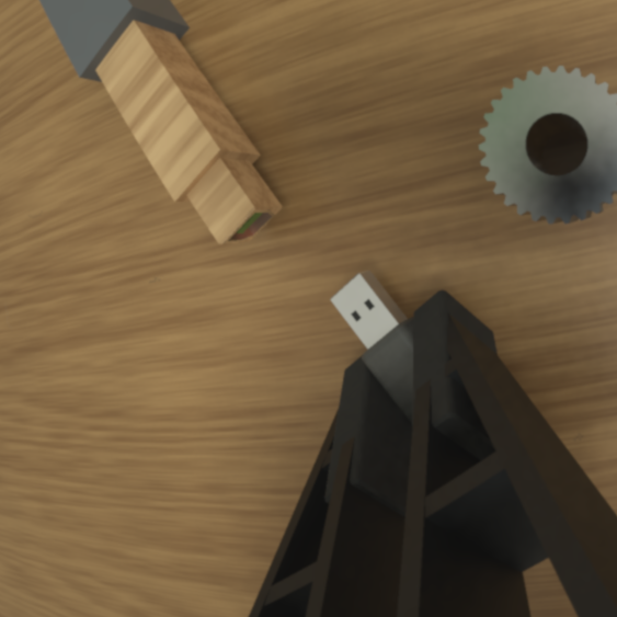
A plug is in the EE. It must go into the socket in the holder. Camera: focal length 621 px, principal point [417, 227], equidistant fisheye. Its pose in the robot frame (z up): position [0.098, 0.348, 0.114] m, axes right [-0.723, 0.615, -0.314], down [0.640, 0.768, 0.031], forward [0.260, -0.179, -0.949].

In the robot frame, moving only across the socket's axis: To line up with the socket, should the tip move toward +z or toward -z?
+z
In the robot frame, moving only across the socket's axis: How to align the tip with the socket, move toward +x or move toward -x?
+x
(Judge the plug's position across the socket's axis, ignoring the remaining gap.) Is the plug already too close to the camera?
Yes
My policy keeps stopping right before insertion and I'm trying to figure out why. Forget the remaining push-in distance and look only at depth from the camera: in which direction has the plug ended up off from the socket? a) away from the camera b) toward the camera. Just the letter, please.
b
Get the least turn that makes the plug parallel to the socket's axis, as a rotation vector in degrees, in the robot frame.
[0, 0, 0]
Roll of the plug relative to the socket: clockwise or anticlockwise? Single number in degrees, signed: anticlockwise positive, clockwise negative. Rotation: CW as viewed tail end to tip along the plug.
2
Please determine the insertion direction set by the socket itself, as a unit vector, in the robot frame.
[0.00, -1.00, 0.00]
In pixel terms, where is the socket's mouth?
[252, 226]
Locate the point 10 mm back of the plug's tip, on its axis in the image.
[385, 325]
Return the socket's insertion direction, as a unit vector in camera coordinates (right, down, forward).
[-0.61, -0.77, 0.18]
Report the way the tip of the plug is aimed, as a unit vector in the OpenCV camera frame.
[-0.61, -0.77, 0.18]
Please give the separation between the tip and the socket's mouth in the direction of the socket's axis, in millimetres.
21.8 mm
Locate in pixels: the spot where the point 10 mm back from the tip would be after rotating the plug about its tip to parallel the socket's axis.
[385, 325]
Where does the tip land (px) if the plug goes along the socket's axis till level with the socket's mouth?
[286, 195]
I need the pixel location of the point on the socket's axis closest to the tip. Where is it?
[315, 313]
